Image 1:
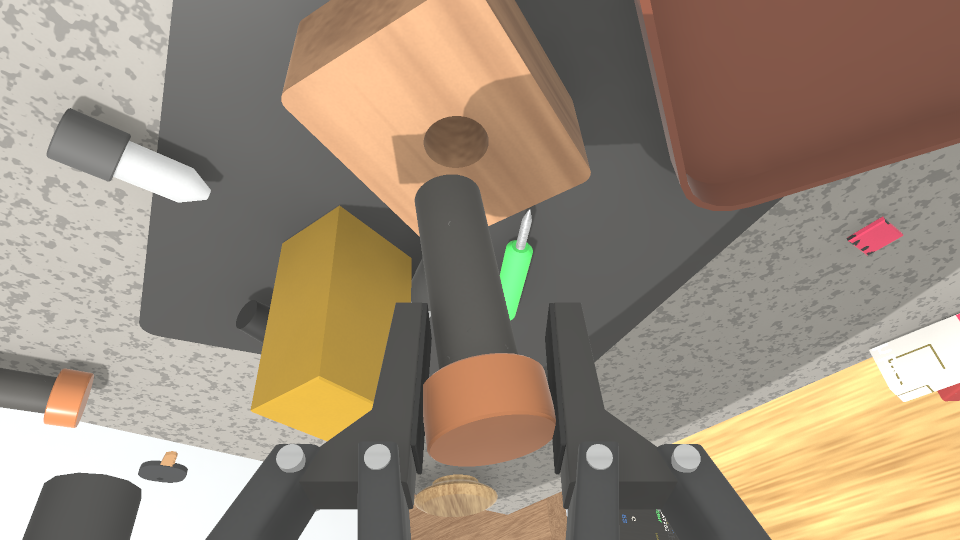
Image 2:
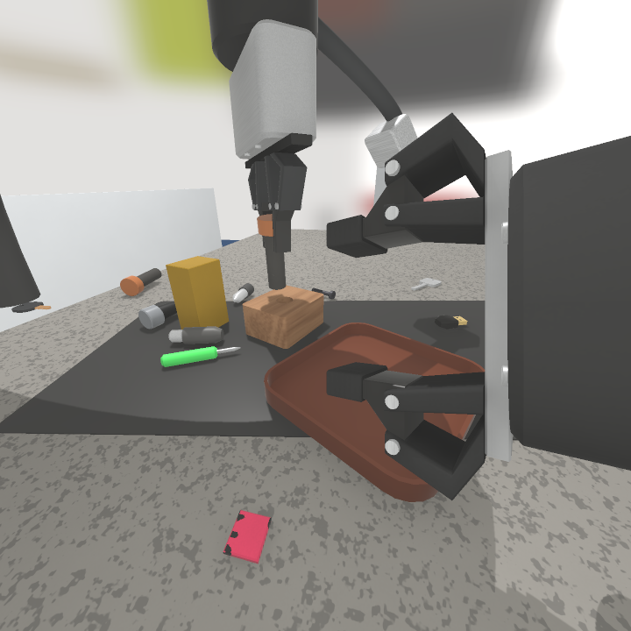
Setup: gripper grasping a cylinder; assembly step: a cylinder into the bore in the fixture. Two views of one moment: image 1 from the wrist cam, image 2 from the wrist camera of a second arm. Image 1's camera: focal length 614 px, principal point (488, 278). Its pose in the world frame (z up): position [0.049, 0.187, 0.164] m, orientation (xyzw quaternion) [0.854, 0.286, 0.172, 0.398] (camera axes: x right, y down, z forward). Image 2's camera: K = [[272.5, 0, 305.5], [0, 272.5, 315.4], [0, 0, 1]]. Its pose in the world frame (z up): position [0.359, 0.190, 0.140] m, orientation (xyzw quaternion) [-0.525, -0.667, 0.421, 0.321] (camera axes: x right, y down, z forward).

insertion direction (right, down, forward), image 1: [-0.07, -0.78, 0.62]

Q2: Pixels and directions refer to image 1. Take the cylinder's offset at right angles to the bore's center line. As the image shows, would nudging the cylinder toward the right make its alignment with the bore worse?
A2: No

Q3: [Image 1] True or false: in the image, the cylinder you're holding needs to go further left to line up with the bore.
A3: False

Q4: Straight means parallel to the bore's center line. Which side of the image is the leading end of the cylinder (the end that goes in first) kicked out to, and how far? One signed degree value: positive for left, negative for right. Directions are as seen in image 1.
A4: 6°

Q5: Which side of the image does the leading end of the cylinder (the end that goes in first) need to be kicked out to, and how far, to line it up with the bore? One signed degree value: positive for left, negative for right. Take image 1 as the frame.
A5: -6°
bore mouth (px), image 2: (284, 299)
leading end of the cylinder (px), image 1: (447, 198)
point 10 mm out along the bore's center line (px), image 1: (457, 168)
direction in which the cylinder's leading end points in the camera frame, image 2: [0.01, 0.84, 0.54]
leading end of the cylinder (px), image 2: (277, 285)
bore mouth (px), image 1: (456, 142)

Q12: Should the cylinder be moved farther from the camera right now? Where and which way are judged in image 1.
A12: No
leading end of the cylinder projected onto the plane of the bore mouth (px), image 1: (446, 160)
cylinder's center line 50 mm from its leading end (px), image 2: (273, 235)

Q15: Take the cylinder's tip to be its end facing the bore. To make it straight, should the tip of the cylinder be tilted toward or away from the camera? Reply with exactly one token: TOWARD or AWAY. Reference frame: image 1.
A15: AWAY

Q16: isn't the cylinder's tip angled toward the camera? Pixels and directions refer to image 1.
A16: yes
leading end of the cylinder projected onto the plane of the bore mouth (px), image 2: (278, 299)
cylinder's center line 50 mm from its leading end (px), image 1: (480, 370)
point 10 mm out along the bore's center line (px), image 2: (284, 290)
